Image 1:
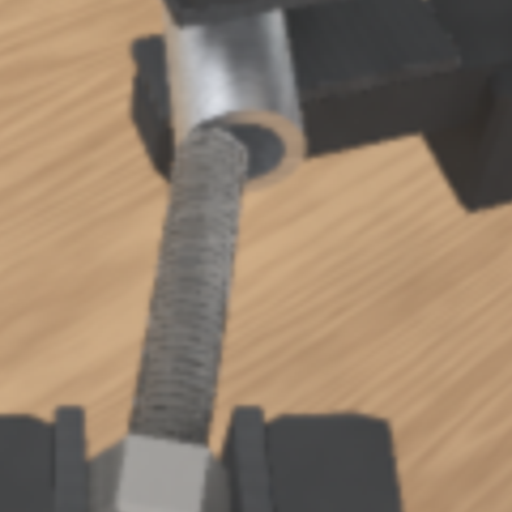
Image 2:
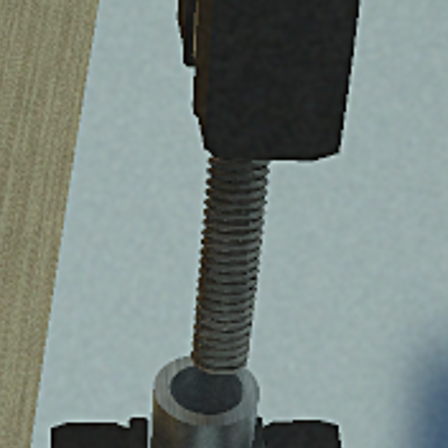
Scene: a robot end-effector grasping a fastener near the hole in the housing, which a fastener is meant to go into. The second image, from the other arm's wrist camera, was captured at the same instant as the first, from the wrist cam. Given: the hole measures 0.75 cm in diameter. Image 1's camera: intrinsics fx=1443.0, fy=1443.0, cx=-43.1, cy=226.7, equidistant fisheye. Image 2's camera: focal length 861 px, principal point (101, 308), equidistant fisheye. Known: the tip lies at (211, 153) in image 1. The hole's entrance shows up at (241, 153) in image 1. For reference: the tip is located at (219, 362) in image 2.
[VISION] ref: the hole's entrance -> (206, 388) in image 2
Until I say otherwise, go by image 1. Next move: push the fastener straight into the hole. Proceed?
No. Tilt the fastener's tail end 10.7 deg right and 4.1 deg farther from the camera, pivoting on its tip. Move the fastener 2 mm right and 2 mm farther from the camera. Then push it straight in.
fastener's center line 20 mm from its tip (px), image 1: (181, 352)
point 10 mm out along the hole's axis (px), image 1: (253, 250)
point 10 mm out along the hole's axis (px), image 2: (215, 309)
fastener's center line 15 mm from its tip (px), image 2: (233, 223)
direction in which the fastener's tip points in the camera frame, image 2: [-0.03, 0.90, 0.43]
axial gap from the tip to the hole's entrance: 1 mm
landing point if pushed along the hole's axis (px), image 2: (218, 370)
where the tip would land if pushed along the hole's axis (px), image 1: (210, 141)
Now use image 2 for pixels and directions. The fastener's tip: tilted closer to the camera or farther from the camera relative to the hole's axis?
closer
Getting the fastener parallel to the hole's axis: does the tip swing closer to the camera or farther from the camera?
farther
